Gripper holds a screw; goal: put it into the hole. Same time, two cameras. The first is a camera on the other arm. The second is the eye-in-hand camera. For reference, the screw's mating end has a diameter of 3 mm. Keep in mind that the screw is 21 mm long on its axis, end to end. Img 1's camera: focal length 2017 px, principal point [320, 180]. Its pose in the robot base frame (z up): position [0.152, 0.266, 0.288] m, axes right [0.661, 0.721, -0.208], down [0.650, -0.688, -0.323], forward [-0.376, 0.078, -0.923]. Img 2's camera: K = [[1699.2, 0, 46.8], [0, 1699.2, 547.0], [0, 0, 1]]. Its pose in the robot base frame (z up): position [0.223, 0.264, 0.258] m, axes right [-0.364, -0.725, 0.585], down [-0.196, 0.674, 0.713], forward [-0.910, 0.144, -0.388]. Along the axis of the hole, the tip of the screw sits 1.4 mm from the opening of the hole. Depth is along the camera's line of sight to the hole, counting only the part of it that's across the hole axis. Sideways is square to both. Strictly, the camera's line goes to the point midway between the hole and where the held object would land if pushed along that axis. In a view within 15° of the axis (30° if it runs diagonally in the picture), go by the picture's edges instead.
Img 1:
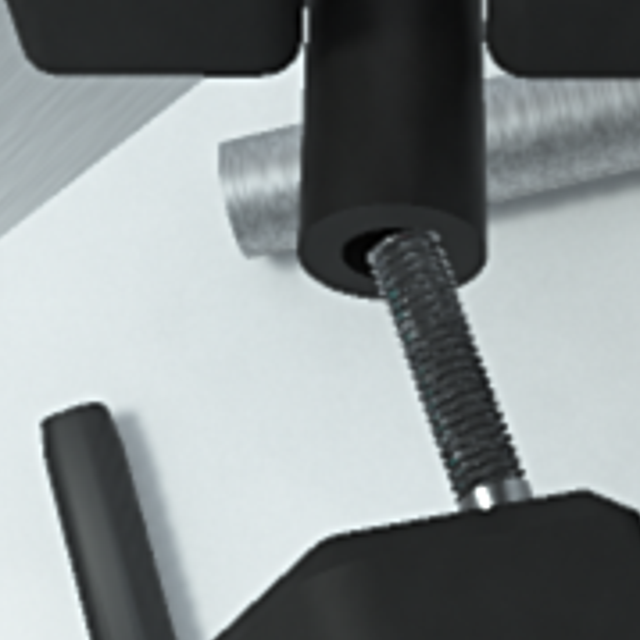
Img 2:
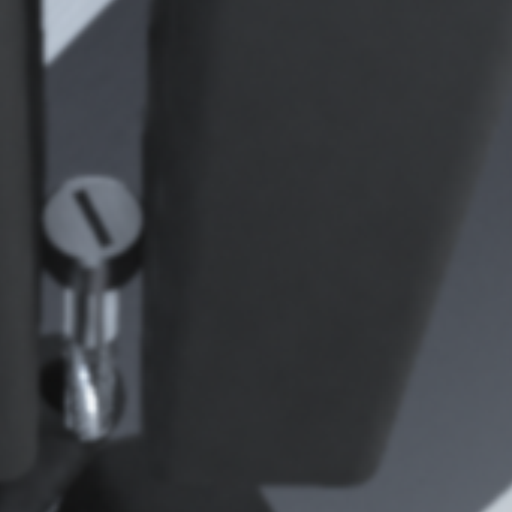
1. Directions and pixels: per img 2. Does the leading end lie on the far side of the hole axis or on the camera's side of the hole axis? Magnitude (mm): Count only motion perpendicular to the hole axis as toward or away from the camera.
Camera's side, 2.2 mm
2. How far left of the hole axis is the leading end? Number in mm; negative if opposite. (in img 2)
-2.3
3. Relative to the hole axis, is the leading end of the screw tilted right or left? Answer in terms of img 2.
Right
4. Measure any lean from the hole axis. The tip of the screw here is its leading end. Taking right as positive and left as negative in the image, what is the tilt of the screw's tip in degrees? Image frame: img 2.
17°
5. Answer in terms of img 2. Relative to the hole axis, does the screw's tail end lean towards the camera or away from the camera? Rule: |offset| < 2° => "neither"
Towards
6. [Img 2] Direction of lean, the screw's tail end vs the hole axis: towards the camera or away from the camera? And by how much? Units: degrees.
Towards, 11°
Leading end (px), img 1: [402, 245]
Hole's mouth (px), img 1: [392, 254]
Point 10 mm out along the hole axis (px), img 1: [390, 472]
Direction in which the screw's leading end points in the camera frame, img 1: [-0.30, -0.86, 0.41]
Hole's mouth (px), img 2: [68, 386]
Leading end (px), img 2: [89, 419]
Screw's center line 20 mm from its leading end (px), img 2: [92, 232]
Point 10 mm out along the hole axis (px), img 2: [125, 305]
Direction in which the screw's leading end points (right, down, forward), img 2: [0.01, 0.43, 0.90]
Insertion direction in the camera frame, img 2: [-0.33, 0.41, 0.85]
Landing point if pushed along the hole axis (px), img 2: [81, 430]
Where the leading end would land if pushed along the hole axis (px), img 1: [402, 215]
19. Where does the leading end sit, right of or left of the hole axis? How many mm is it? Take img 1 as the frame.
Right, 0.4 mm
